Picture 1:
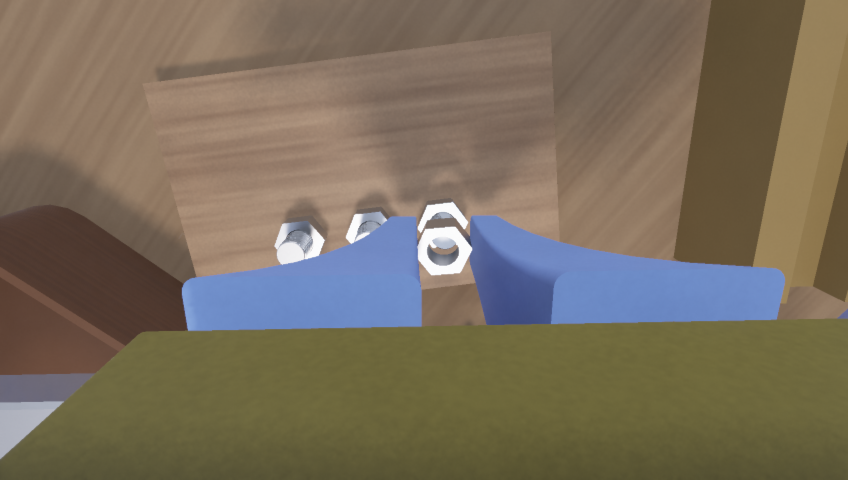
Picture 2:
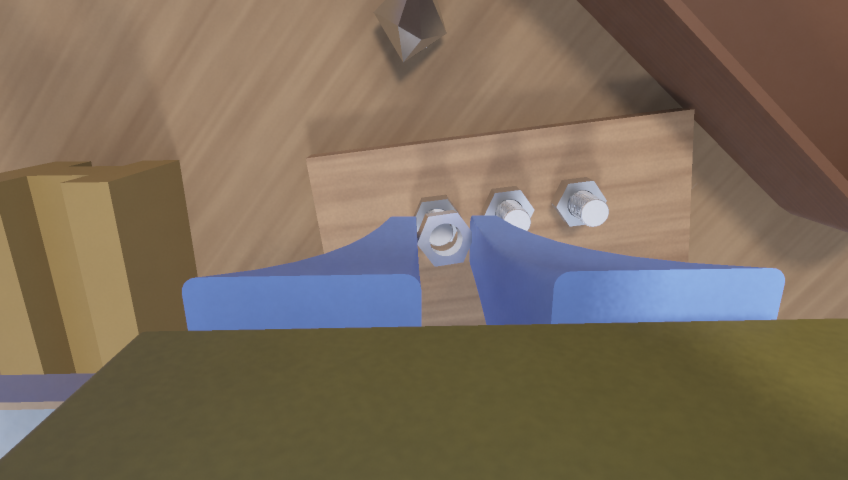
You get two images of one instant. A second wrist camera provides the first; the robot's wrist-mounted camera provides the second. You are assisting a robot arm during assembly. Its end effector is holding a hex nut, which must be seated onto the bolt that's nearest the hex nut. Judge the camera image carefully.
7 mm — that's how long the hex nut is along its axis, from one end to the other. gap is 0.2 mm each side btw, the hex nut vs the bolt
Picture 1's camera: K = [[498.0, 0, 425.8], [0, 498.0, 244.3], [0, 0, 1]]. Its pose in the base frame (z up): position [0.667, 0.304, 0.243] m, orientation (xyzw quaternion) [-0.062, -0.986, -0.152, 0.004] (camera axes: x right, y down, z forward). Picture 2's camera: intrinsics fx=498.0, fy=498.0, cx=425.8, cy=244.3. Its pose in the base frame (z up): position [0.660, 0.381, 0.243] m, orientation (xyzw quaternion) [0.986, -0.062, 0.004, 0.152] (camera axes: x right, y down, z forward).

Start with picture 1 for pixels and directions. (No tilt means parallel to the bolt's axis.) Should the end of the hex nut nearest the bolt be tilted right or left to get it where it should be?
left
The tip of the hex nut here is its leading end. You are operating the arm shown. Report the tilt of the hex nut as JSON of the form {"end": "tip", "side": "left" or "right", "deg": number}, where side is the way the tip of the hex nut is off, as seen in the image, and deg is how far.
{"end": "tip", "side": "right", "deg": 6}
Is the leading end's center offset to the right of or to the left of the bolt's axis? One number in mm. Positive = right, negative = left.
-0.6
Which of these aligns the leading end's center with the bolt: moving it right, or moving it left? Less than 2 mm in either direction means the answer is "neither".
neither
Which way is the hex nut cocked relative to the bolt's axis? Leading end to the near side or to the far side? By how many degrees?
Near side, 6°
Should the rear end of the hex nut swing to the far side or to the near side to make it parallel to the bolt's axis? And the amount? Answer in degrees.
Near side, 6°
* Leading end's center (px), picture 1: (443, 240)
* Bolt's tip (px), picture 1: (445, 236)
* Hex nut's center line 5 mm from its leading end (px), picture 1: (443, 248)
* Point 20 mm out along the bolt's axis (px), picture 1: (450, 260)
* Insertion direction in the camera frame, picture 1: [-0.03, -0.30, 0.95]
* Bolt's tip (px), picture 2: (439, 232)
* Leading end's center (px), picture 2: (442, 235)
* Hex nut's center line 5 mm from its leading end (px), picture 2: (444, 238)
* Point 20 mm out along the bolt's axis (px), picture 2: (443, 256)
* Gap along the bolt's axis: 3.4 mm
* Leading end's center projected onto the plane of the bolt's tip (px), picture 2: (441, 231)
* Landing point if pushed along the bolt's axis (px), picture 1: (442, 236)
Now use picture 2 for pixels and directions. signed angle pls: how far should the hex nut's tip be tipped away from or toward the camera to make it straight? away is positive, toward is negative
-6°
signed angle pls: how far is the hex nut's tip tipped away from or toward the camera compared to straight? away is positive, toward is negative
+6°
